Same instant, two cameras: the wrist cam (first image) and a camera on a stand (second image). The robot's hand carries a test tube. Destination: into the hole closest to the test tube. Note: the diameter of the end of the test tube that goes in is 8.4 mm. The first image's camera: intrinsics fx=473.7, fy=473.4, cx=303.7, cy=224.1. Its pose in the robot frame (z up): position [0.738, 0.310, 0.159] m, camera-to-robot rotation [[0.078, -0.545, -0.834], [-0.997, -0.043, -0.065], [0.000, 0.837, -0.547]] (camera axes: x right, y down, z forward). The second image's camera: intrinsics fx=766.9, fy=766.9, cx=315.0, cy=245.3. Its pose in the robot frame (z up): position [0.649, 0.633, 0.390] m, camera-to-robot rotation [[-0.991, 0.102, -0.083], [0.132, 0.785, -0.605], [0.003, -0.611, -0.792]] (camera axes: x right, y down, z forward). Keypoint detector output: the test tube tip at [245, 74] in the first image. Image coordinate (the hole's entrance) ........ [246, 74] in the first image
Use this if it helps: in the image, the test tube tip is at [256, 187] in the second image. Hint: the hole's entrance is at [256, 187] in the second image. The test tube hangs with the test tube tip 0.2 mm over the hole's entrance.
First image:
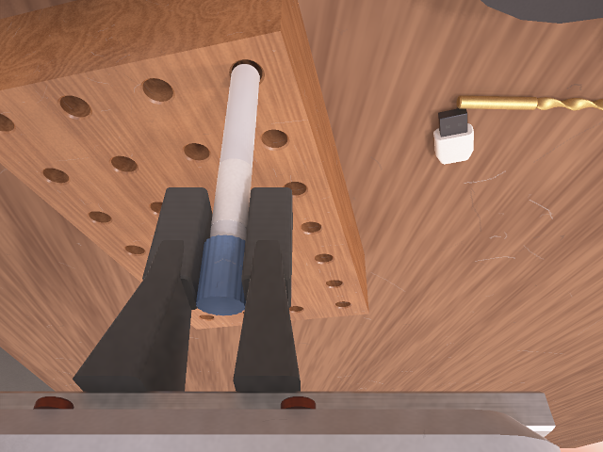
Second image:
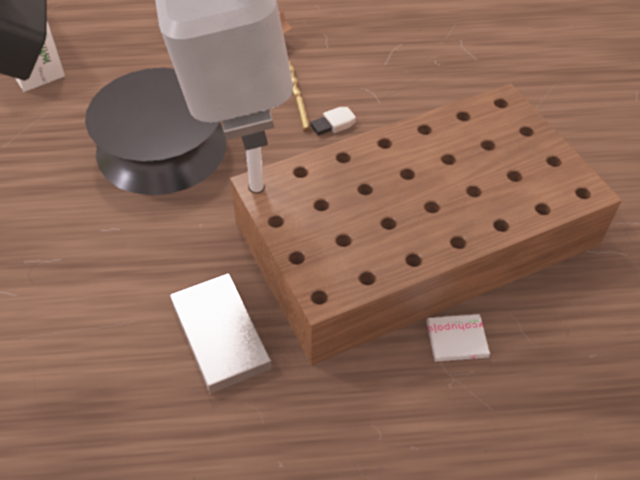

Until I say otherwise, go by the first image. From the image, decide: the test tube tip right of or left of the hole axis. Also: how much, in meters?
Left, 0.0003 m
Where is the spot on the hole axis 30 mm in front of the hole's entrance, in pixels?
[239, 148]
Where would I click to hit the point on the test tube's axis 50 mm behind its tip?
[231, 211]
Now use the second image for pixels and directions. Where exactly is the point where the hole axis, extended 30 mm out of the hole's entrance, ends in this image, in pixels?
[253, 152]
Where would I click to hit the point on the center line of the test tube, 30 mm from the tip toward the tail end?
[253, 152]
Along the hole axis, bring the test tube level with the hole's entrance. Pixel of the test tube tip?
[256, 187]
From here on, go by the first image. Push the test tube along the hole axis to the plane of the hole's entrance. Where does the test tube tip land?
[245, 74]
